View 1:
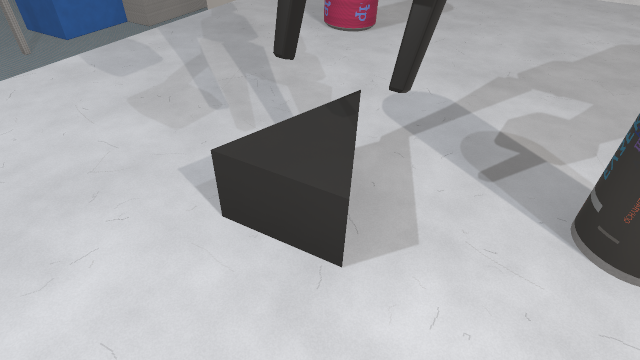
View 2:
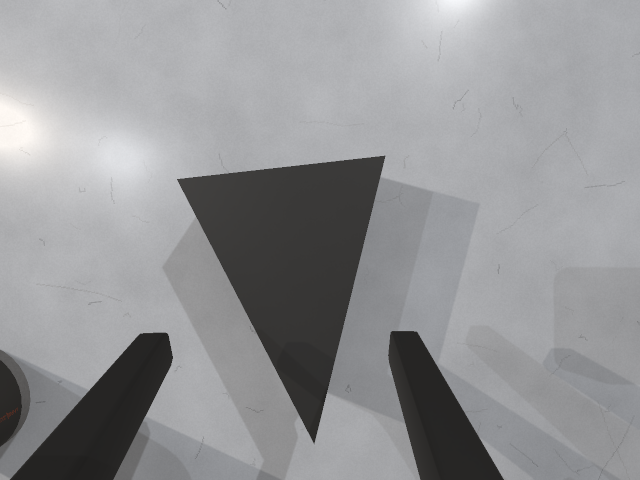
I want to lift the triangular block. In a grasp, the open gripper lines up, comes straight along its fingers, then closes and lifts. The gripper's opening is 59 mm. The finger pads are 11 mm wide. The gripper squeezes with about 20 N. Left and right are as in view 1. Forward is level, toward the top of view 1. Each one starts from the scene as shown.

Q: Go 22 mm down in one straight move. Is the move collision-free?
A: Yes

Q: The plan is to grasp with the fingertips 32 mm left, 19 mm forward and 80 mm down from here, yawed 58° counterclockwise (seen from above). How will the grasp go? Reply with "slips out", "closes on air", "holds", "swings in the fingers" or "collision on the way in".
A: collision on the way in

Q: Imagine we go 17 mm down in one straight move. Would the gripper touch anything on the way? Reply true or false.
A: false

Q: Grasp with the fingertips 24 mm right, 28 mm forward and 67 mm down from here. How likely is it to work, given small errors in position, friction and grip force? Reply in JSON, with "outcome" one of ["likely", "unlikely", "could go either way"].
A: {"outcome": "could go either way"}

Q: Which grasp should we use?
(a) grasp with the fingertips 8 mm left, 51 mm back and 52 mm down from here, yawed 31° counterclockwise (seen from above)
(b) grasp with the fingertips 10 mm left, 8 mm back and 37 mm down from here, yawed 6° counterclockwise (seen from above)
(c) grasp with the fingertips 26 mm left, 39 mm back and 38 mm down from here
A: (b)
